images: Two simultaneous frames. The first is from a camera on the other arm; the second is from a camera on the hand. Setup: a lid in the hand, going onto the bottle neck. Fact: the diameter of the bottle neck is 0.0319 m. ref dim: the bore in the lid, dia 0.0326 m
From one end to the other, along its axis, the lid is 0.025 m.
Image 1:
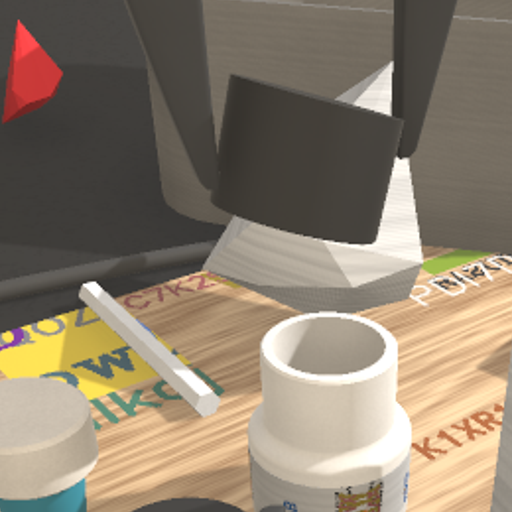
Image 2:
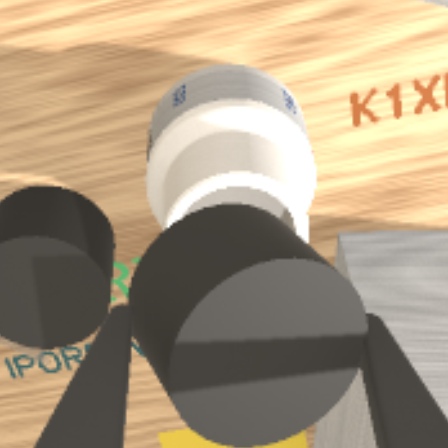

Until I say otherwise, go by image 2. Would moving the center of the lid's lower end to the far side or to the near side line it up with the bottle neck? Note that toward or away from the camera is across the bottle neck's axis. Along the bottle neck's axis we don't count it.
Far side
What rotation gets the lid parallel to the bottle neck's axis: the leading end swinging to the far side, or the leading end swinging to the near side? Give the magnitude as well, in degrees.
8 deg to the near side
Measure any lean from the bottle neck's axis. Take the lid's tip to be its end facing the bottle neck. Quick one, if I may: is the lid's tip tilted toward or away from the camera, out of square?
Away
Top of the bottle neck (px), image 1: [329, 344]
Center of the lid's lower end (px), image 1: [293, 220]
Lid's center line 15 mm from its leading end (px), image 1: [308, 147]
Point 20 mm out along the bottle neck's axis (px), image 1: [328, 263]
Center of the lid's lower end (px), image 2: [218, 293]
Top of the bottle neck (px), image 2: [235, 239]
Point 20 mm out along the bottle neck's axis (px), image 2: [241, 294]
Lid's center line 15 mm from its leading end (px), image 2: [248, 330]
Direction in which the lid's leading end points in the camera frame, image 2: [-0.32, -0.48, 0.82]
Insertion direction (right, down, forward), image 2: [0.00, -0.64, 0.77]
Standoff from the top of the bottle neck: 28 mm
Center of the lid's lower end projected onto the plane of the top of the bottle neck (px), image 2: [213, 214]
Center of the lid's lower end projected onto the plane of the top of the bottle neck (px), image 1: [297, 336]
